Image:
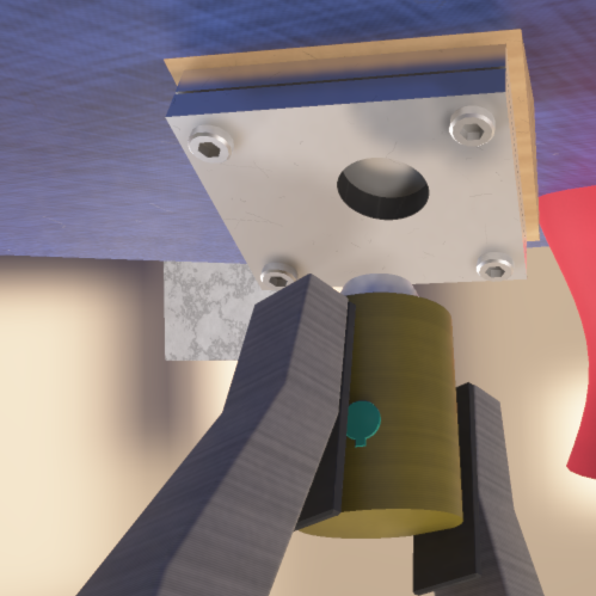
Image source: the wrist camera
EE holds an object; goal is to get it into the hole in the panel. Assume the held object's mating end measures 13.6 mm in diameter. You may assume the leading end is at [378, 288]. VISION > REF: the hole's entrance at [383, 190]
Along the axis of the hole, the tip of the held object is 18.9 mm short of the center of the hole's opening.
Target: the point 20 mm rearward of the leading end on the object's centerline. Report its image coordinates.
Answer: [379, 414]
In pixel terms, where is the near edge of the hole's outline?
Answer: [387, 158]
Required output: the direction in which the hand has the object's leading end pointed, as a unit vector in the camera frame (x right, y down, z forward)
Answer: [-0.05, -0.88, 0.47]
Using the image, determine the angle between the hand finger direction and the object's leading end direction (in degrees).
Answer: 13
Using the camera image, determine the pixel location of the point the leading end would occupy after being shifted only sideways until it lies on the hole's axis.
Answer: [370, 281]
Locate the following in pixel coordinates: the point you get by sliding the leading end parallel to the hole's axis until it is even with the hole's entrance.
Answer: [390, 197]
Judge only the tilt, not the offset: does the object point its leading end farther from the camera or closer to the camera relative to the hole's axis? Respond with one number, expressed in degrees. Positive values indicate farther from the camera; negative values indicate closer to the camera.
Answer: -9
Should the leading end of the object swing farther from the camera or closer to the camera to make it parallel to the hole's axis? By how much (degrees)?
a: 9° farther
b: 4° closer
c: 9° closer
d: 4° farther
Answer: a
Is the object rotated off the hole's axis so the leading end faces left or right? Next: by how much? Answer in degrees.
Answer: 7° left
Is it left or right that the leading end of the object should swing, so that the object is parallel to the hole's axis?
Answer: right
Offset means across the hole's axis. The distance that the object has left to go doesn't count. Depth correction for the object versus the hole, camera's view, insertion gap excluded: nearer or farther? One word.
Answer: nearer
